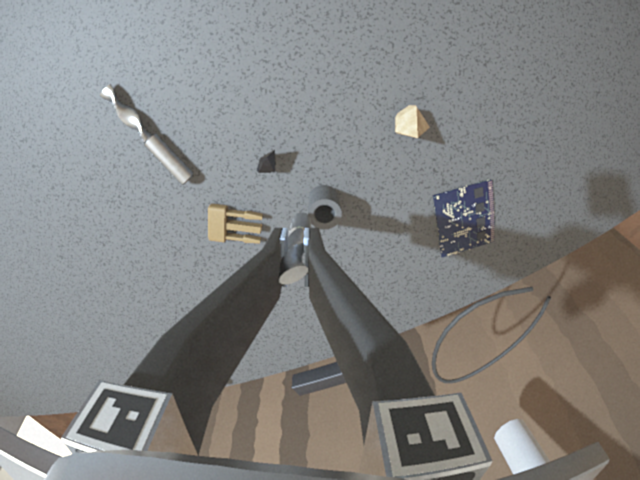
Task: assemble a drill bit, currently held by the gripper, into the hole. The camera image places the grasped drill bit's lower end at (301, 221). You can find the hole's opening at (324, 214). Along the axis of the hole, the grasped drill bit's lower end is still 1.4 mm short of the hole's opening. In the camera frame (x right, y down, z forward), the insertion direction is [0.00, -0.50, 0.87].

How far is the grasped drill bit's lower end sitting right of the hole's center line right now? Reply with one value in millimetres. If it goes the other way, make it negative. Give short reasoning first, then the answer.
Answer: Leading end at (301, 221), hole at (324, 214)
Gap along the axis ≈ 1.4 mm
Pushed straight in, it lands at (301, 220)
Its miss has a component of 23.0 px left
Scale that way ≈ 1.45 px/mm
Offset = 23.0 / 1.45 = 15.9 mm
=> -15.9

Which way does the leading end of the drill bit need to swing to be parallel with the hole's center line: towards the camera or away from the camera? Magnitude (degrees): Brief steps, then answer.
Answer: If it were straight, the drill bit would be seen about 28° from end-on
It's seen about 13° from end-on
Its rear end leans 28 - 13 = 15° towards the camera, so its leading end points away from the camera
=> 15° towards

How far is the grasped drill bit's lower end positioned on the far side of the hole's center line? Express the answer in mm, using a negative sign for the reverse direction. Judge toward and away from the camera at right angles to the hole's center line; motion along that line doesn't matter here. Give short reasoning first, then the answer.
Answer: Leading end at (301, 221), hole at (324, 214)
Gap along the axis ≈ 1.4 mm
Pushed straight in, it lands at (301, 220)
Its miss has a component of 5.4 px away from the camera
Scale that way ≈ 1.3 px/mm
Offset = 5.4 / 1.3 = 4.2 mm
=> 4.2

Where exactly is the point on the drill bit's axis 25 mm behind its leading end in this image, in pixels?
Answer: (300, 229)

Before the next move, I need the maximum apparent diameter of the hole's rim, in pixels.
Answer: 21

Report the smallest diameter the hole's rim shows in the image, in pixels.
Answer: 18

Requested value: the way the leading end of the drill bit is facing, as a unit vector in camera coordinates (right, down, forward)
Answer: [0.00, -0.26, 0.97]

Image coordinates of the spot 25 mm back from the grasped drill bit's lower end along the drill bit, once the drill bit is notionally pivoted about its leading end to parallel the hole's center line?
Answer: (300, 239)
